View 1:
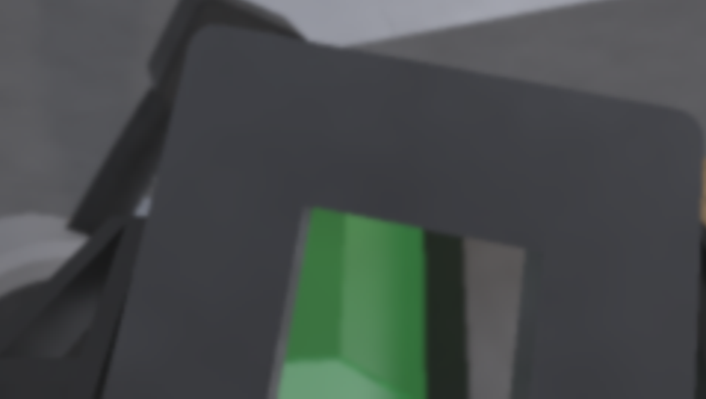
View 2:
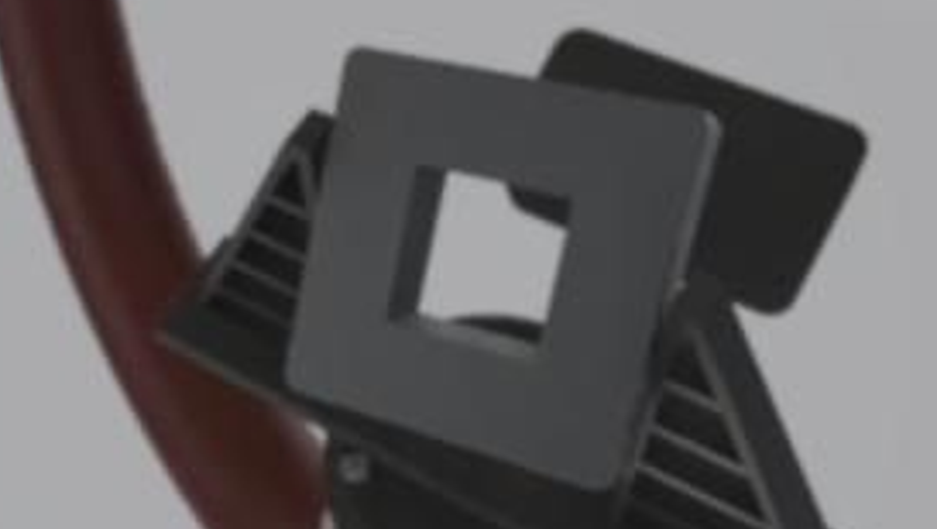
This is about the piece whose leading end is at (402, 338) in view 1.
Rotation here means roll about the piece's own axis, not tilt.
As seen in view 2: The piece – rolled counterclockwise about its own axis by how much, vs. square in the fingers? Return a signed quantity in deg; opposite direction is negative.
9.7
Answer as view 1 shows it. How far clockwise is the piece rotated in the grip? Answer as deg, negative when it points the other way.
9.7
